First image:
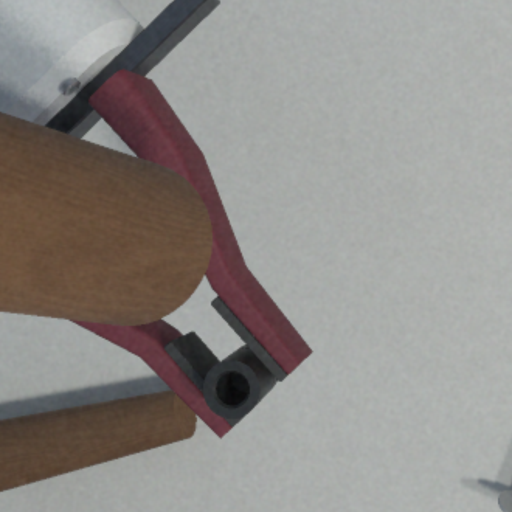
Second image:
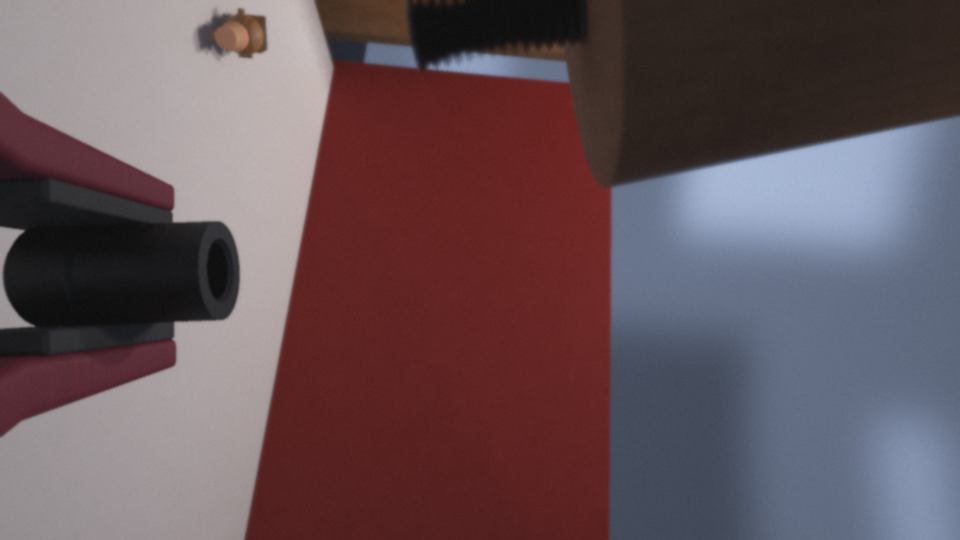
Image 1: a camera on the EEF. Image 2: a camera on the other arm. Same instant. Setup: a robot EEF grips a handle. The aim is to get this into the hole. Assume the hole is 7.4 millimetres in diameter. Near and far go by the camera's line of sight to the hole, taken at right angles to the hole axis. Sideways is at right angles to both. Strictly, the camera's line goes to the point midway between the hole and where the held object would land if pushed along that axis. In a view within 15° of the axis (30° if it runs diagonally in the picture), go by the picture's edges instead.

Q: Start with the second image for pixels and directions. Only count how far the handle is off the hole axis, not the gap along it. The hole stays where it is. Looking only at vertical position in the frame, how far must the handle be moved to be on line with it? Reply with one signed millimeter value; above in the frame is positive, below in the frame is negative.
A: -23.0 mm
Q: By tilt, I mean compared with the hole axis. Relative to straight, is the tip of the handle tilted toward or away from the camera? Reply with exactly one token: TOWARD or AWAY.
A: AWAY
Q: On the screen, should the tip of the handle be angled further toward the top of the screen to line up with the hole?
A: Yes
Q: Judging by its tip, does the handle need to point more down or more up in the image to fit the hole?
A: up
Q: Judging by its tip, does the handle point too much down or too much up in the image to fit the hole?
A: down
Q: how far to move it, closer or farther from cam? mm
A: farther, 25.7 mm
